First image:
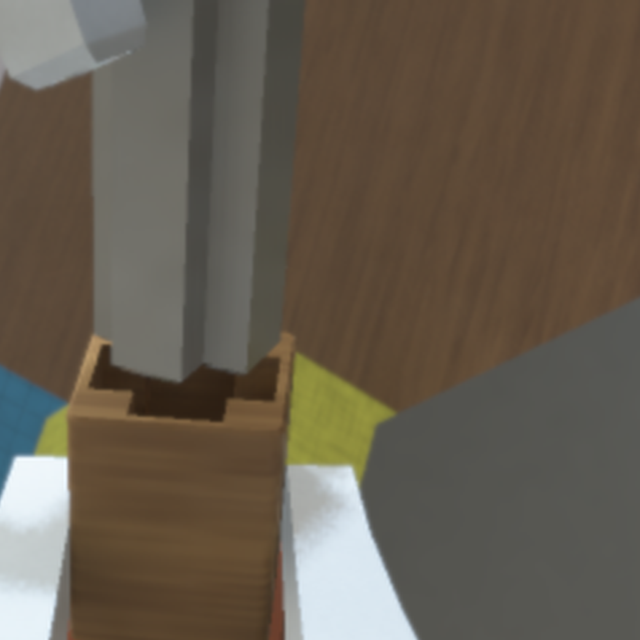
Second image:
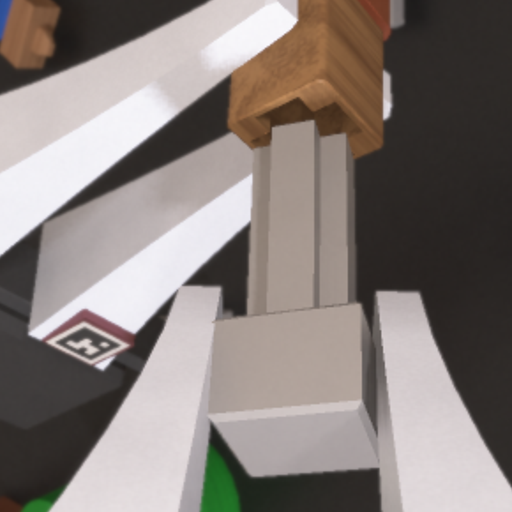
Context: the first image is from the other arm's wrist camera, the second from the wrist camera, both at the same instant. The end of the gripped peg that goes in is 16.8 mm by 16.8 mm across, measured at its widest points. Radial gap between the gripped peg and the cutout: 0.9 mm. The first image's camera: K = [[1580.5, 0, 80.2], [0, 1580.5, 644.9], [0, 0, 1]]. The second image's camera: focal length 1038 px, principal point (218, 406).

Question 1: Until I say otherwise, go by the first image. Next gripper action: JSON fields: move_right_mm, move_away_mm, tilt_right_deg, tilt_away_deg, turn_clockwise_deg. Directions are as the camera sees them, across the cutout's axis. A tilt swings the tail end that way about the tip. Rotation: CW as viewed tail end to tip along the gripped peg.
{"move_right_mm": 0.0, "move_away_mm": 0.3, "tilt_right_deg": 0, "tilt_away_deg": -1, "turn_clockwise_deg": -21}
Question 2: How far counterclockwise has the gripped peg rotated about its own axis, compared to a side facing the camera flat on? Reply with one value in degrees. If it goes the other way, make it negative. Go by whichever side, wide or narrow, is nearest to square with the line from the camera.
-27
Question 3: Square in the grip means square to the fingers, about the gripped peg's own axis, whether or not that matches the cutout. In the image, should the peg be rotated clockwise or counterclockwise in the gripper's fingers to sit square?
clockwise
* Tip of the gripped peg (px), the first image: (186, 345)
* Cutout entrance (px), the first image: (185, 372)
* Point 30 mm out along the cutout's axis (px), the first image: (195, 72)
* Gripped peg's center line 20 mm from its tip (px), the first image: (193, 147)
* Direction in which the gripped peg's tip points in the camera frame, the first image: [0.01, 0.80, 0.60]
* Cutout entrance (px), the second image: (305, 136)
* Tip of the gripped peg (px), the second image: (303, 151)
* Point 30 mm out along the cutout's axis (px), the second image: (301, 276)
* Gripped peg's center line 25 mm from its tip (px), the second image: (302, 266)
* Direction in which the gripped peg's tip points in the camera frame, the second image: [0.05, -0.89, 0.44]
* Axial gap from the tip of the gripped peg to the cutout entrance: 3.2 mm
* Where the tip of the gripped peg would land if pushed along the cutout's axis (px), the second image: (304, 137)
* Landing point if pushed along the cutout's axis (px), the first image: (185, 373)
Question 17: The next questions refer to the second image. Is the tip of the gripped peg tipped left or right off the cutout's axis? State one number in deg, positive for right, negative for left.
-1
